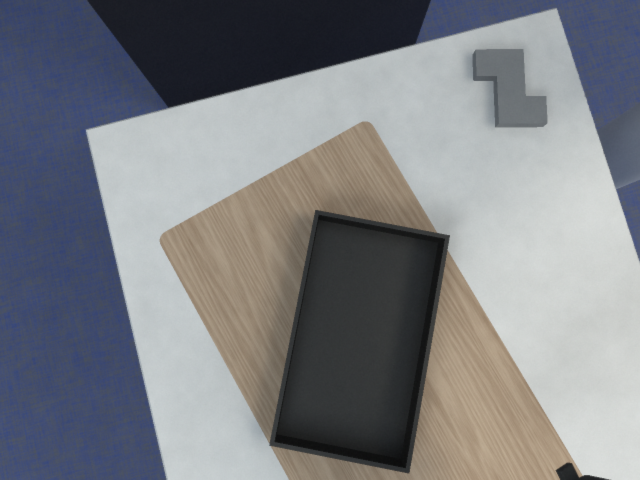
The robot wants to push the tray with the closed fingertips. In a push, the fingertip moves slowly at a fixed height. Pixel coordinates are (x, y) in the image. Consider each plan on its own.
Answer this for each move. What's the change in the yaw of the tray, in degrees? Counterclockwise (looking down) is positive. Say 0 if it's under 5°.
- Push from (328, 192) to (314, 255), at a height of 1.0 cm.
11
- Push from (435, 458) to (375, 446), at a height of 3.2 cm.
-16
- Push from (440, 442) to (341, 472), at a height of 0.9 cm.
-25
